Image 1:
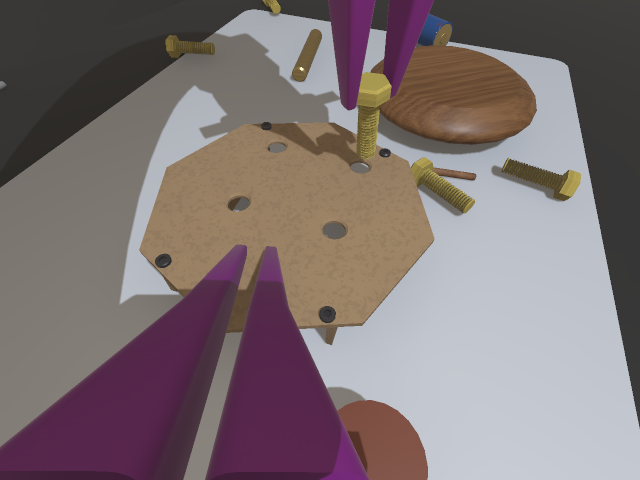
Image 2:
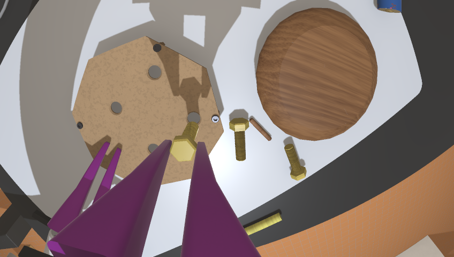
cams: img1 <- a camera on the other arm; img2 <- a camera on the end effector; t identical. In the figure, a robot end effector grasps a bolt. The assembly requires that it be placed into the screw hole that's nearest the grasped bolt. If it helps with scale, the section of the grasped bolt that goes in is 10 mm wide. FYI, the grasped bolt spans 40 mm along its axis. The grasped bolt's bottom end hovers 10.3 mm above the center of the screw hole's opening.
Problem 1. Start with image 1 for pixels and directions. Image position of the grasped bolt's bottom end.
[365, 153]
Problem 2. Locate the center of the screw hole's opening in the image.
[360, 165]
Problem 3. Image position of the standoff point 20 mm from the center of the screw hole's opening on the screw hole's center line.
[364, 134]
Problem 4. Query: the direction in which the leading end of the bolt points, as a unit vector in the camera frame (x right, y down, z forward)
[0.04, 0.61, 0.79]
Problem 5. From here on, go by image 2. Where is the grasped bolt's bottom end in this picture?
[192, 127]
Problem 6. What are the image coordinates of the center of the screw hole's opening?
[193, 118]
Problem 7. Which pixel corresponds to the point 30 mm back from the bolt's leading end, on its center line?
[185, 144]
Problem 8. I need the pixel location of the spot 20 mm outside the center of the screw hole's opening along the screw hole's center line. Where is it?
[191, 128]
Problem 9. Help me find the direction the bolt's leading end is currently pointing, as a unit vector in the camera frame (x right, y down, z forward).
[0.02, -0.38, 0.92]
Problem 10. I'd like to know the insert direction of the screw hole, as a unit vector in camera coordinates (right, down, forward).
[-0.05, -0.39, 0.92]
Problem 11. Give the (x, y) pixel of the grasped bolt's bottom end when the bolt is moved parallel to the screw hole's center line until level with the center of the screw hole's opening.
[193, 122]
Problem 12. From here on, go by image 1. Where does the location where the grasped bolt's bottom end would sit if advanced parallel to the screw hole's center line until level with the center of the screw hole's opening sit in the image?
[363, 168]
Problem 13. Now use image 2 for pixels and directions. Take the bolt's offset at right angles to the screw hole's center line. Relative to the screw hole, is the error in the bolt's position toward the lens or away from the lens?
Away from the lens
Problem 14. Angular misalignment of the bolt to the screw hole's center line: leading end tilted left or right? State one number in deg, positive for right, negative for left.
4
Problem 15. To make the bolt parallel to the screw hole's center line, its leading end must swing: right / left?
Left
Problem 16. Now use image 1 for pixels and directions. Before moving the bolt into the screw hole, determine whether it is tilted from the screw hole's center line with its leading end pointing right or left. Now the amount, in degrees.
Right, 3 deg
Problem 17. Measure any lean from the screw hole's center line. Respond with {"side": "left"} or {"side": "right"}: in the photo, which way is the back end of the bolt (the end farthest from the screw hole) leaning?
{"side": "left"}
